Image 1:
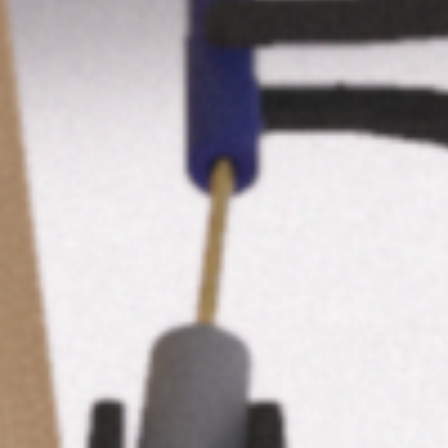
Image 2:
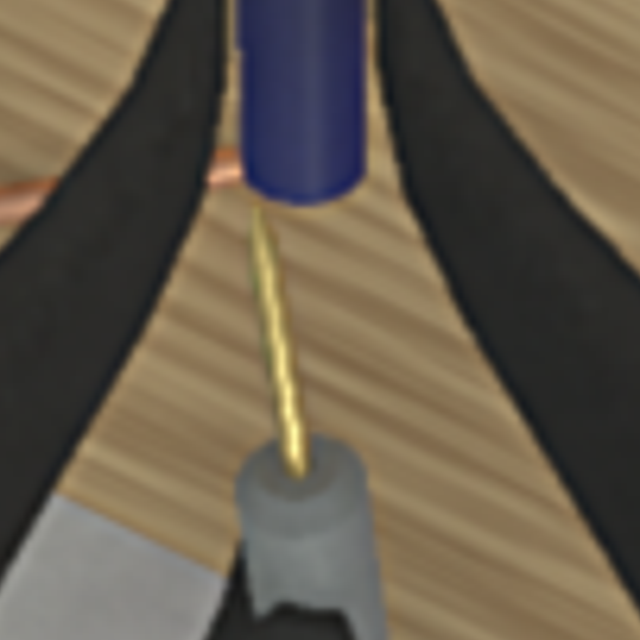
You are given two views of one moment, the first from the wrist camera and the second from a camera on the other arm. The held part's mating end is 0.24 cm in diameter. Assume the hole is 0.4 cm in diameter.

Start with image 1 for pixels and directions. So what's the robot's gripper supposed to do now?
Tilt the held part's rear end 5° right and 5° toward the camera, pivoting on its tip. Move the held part 3.5 mm away from the camera. Then slide it straight in.
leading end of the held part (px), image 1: [224, 159]
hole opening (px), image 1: [223, 169]
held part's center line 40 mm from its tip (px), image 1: [192, 427]
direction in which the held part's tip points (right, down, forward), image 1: [0.08, -0.71, 0.70]
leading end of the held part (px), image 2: [255, 203]
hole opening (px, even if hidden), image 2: [303, 169]
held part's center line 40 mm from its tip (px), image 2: [312, 557]
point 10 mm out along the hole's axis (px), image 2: [304, 276]
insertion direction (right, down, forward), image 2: [-0.01, -0.87, -0.49]
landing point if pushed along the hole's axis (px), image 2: [254, 171]
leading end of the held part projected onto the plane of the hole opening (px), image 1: [224, 144]
